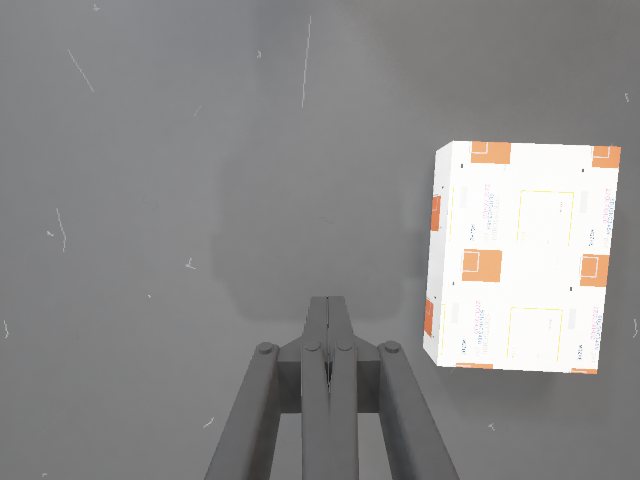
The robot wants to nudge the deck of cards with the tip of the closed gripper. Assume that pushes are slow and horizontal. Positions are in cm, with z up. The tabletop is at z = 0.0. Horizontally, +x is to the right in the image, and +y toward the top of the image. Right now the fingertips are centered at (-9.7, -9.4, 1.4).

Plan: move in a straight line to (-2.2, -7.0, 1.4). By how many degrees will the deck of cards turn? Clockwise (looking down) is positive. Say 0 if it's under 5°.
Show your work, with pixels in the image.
The push goes from (327, 316) to (494, 263).
In the image, it goes mostly right.
The center of mass is at (512, 256). Projected to the push's height, it's at (517, 258).
The push's line passes through the center of mass.
Pushing right, through the center of mass, slides it with almost no turn.
Answer: 0

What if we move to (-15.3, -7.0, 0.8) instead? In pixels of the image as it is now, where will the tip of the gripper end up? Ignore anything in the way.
(209, 262)

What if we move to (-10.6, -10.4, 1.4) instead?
(308, 336)

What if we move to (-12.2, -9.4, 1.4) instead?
(274, 315)

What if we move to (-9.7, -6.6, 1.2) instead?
(327, 255)
